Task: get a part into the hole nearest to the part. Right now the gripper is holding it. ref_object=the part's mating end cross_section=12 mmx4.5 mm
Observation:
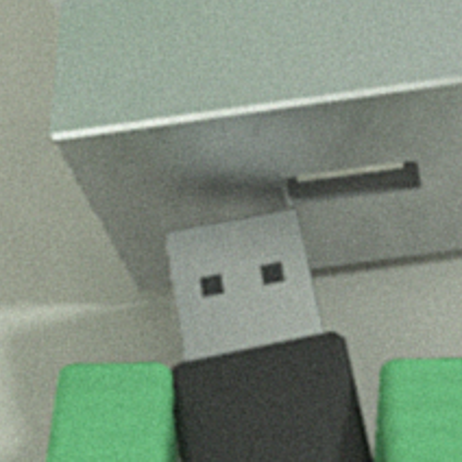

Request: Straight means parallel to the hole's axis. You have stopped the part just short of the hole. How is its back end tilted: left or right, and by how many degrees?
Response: Right, 9°
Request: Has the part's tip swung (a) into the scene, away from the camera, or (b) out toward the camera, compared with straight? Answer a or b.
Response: b
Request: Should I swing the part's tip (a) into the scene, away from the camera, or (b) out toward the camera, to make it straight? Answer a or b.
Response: a
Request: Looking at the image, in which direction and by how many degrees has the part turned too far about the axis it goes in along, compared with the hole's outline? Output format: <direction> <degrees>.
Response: clockwise 11
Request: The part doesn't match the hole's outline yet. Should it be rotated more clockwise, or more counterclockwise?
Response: It should be rotated more counterclockwise.
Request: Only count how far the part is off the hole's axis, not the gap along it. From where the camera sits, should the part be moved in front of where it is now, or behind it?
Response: in front
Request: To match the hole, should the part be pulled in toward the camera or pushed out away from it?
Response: Pulled in
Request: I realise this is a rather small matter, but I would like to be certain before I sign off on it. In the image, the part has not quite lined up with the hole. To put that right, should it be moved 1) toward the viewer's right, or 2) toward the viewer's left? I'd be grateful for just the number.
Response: 1
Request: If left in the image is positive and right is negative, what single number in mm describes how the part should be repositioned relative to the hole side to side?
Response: -11 mm
